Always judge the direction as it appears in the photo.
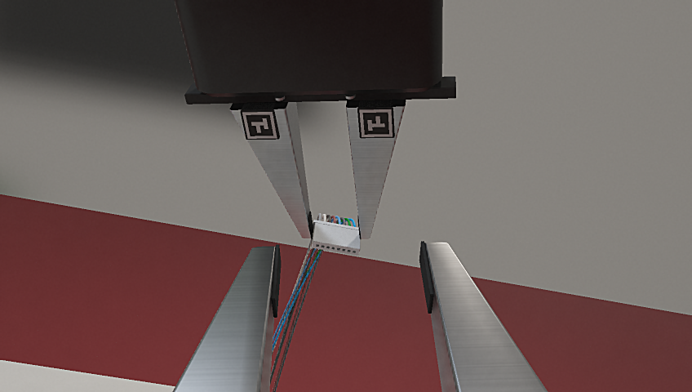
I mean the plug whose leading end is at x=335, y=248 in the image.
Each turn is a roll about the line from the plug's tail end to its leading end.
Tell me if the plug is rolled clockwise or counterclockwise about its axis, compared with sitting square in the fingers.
clockwise
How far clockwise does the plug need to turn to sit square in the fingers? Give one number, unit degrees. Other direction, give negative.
-17
